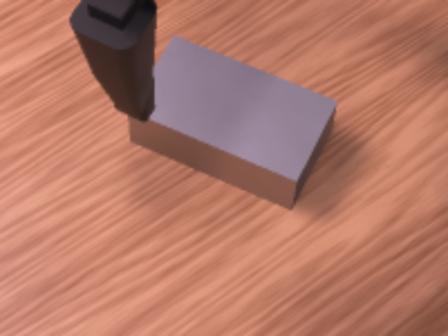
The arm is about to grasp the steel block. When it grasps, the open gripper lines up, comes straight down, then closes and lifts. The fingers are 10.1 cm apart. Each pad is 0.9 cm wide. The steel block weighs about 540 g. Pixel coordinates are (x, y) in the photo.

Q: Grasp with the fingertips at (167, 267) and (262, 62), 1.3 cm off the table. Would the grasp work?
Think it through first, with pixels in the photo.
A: Way in: clear.
The fingers overlap it by 1.1 cm from their tips.
Width at the pads: 3.9 cm
Once gripped, the pads press on it head-on.
Weight: about 540 g
Center of mass: (232, 121), 0.2 cm horizontally from the middle of where it's gripped
The pads can hold that.
Answer: Yes.
